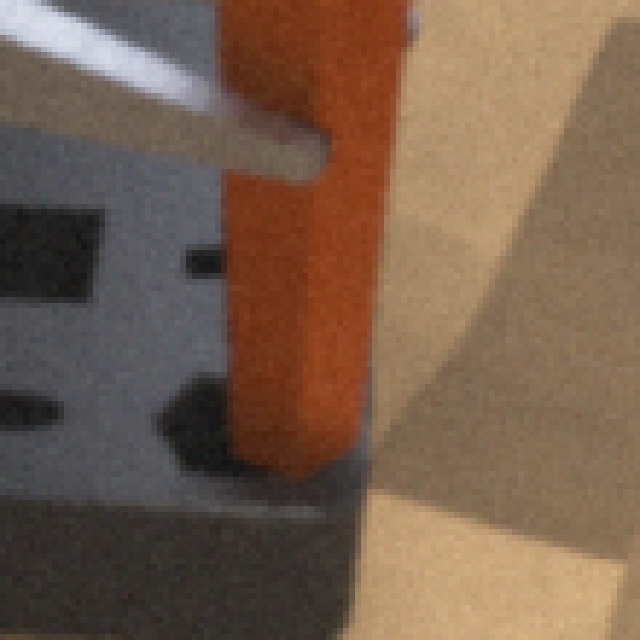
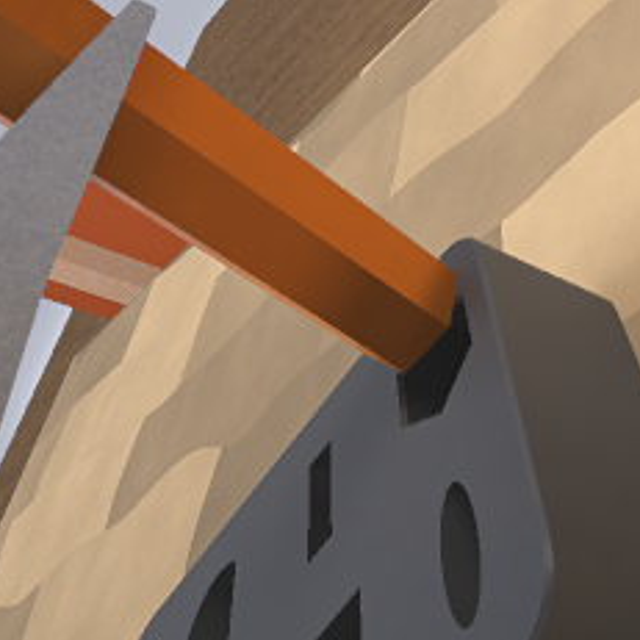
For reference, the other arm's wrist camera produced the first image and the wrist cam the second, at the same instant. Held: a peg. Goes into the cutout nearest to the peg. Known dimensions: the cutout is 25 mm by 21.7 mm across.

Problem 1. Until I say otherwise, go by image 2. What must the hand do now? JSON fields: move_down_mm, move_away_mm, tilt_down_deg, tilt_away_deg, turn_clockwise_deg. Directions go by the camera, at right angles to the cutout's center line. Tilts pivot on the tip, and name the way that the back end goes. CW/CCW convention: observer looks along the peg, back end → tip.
{"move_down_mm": 6.5, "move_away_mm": -8.6, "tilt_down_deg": 10, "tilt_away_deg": 8, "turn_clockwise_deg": -22}
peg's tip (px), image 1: (291, 417)
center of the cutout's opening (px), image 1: (228, 424)
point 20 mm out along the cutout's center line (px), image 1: (229, 339)
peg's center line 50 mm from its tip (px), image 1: (299, 234)
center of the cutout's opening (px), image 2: (432, 359)
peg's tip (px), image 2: (416, 316)
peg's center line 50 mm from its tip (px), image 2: (232, 189)
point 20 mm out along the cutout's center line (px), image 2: (347, 328)
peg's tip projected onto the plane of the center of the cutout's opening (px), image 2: (427, 321)
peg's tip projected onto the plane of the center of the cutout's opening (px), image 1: (291, 428)
